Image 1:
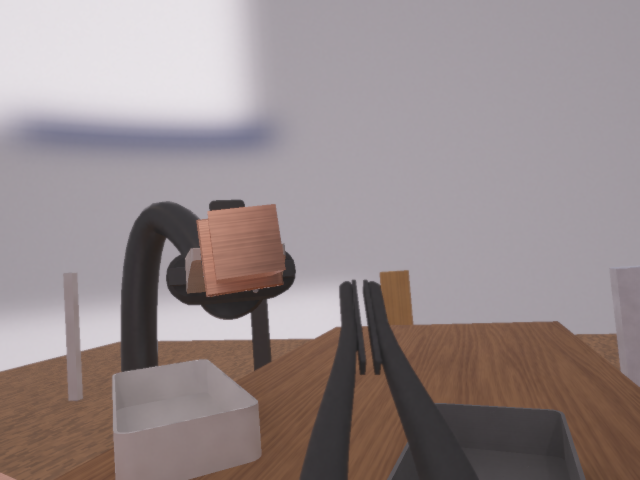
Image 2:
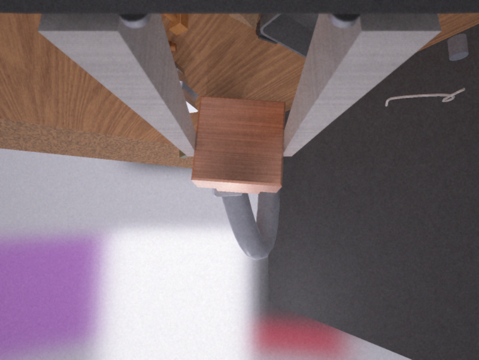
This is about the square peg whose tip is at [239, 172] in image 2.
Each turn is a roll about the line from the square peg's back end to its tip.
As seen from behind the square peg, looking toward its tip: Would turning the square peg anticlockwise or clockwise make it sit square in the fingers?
anticlockwise
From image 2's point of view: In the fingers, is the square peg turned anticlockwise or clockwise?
clockwise
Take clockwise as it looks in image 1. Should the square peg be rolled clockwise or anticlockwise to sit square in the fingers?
clockwise
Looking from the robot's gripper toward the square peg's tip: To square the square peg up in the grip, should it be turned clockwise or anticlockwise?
anticlockwise
